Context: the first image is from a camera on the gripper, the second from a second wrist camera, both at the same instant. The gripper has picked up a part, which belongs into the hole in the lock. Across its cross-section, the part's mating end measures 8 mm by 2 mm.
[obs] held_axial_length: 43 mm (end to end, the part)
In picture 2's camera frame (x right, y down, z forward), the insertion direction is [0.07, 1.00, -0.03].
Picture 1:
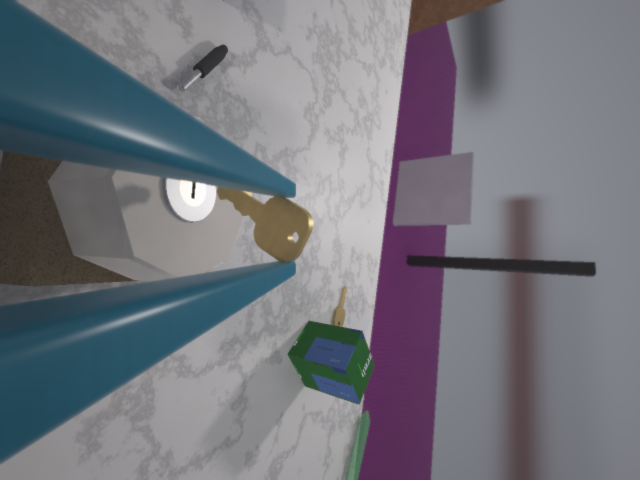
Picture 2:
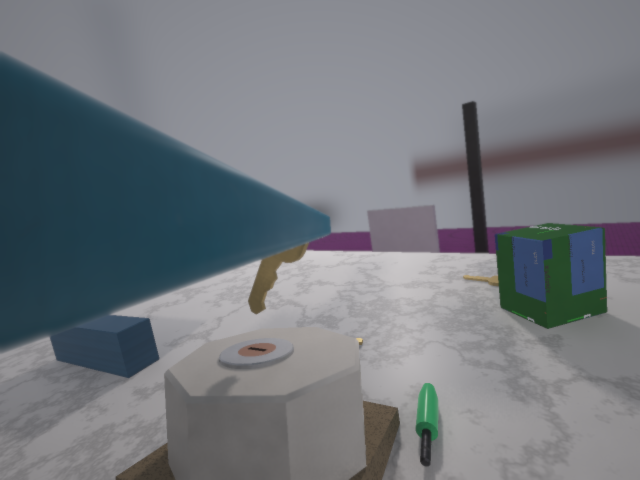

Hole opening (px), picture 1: [193, 189]
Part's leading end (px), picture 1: [219, 189]
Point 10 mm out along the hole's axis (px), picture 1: [212, 188]
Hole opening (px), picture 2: [257, 349]
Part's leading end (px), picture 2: [255, 312]
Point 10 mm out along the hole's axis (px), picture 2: [255, 322]
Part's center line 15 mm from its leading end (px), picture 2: [267, 276]
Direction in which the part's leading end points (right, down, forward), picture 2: [-0.34, 0.92, 0.21]
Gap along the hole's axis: 13.9 mm
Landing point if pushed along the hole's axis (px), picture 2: [257, 350]
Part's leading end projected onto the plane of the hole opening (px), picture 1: [192, 190]
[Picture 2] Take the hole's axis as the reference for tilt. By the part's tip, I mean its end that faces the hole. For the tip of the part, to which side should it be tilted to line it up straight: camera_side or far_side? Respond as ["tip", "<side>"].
["tip", "camera_side"]
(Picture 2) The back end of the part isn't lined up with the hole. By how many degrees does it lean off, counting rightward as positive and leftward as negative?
+20°
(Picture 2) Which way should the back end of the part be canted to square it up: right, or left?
It should be canted left.
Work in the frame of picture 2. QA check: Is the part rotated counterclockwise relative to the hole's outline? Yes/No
Yes
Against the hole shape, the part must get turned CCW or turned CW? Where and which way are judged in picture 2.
CW
